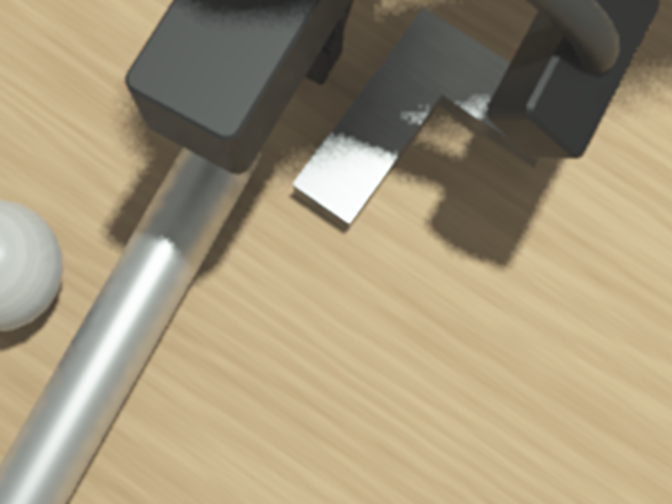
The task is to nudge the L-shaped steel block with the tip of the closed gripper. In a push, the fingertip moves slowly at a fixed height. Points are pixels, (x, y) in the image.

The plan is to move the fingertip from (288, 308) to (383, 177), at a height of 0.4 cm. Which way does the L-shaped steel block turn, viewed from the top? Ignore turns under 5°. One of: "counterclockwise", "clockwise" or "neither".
neither
